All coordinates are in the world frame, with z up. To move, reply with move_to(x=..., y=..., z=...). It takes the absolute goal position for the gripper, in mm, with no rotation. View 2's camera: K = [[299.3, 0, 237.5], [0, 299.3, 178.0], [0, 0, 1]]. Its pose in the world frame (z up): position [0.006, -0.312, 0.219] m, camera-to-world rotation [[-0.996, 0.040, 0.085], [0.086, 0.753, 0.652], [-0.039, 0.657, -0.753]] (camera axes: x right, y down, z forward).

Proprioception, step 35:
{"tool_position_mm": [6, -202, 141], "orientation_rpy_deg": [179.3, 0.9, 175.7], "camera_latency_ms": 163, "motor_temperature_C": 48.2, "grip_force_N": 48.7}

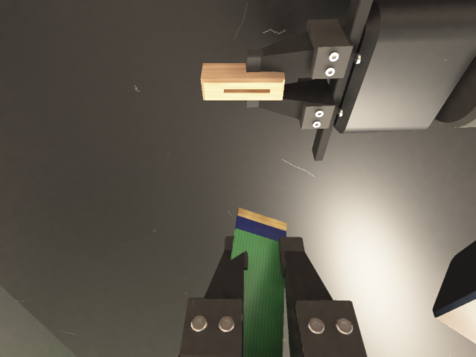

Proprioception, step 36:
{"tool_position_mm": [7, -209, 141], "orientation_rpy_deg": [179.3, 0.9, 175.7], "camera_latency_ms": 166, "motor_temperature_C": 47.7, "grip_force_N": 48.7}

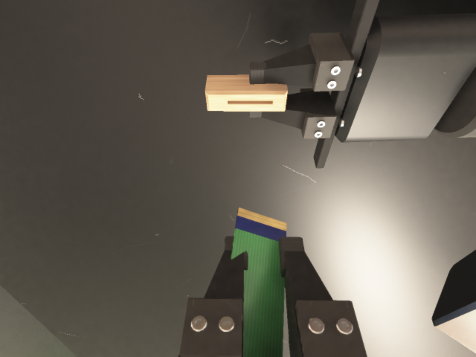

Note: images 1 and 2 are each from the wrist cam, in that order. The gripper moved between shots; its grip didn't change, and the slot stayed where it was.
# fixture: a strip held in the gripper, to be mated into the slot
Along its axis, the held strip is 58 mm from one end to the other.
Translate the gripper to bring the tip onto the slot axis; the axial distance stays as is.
move_to(x=12, y=-218, z=143)

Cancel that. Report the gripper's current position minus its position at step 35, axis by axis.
[1, -7, 0]

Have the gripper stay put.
move_to(x=7, y=-209, z=141)

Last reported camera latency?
166 ms
